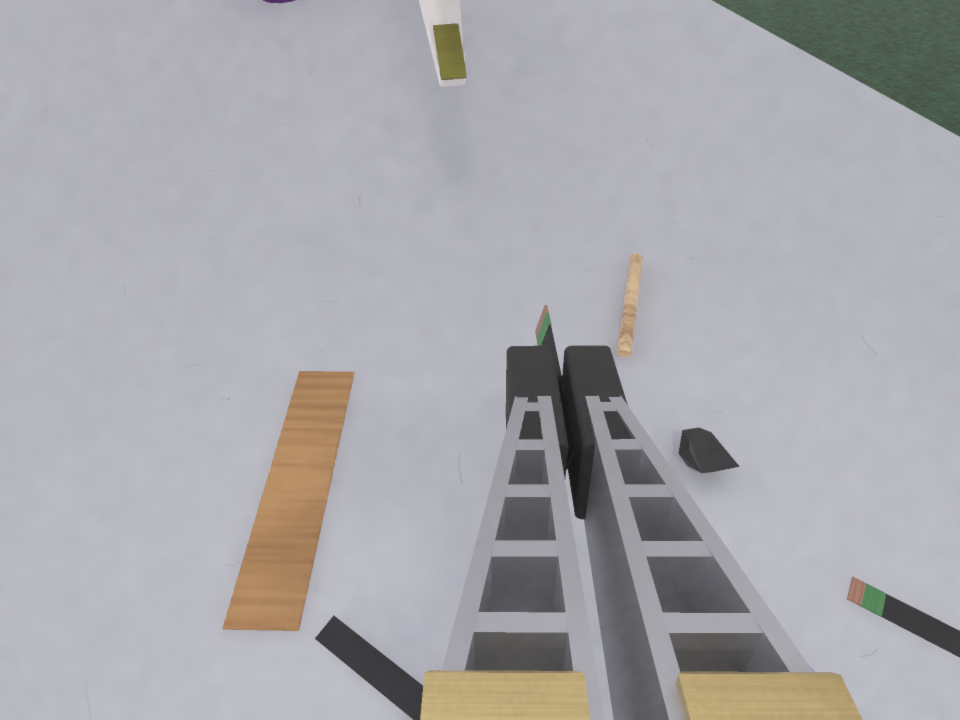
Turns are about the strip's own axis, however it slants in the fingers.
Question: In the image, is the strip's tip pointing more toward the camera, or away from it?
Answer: Away
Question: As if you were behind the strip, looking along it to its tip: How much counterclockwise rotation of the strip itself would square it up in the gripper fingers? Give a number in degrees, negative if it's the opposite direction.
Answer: +16
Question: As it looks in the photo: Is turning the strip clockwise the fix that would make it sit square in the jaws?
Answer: No
